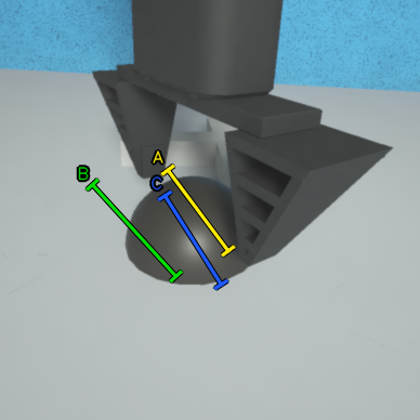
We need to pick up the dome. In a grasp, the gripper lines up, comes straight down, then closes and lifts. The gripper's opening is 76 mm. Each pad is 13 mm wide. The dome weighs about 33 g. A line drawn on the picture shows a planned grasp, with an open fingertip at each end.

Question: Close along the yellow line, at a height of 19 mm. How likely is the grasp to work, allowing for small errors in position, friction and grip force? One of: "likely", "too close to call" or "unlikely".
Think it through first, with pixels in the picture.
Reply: Open fingertips: (167, 170) and (228, 250)
Way in: clear.
The fingers overlap it by 10 mm from their tips.
They meet a corner or a slope.
That's too steep for friction to hold.
Answer: unlikely
